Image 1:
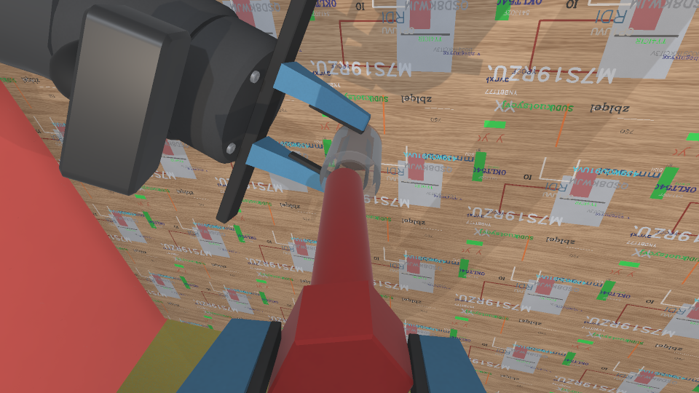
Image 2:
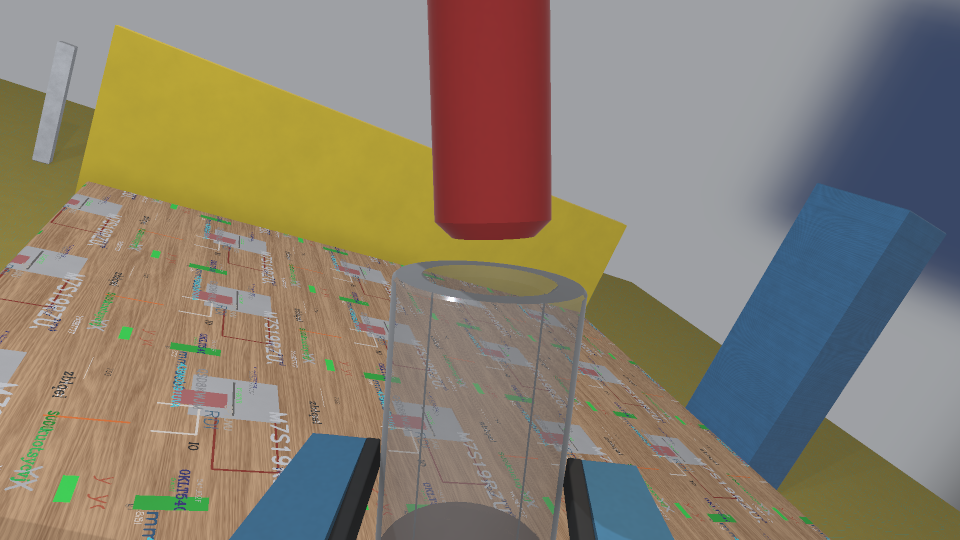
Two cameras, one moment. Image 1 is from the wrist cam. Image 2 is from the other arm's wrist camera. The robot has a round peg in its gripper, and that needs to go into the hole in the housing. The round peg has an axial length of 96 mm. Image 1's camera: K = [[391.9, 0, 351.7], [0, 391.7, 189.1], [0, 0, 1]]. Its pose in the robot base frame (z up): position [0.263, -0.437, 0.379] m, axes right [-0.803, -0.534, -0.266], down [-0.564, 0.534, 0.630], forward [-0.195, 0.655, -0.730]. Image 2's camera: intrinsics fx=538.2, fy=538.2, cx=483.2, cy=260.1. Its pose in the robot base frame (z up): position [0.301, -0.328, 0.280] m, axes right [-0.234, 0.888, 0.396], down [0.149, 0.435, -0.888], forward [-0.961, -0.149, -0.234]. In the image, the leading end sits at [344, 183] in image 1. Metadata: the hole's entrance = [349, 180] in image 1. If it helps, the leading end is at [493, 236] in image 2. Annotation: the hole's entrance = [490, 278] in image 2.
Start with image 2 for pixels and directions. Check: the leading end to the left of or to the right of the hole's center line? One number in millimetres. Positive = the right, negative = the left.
-0.1
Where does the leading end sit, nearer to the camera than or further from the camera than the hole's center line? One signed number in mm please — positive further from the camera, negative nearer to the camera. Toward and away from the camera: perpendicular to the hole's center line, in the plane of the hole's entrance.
-2.0
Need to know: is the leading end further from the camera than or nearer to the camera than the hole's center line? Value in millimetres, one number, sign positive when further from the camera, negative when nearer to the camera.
-2.0
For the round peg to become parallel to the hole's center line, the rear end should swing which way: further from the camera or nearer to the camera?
Nearer
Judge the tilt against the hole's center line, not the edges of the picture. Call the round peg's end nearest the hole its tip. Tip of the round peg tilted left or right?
Right
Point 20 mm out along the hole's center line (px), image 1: [344, 202]
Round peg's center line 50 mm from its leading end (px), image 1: [342, 246]
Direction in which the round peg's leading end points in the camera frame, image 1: [-0.01, -0.35, 0.94]
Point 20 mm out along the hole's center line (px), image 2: [505, 116]
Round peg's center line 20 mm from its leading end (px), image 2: [489, 65]
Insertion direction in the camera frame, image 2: [-0.09, 0.98, 0.17]
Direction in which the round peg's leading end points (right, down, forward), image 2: [0.02, 0.99, 0.12]
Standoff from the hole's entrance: 5.7 mm
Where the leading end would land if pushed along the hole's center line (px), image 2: [488, 282]
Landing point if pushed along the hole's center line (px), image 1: [345, 177]
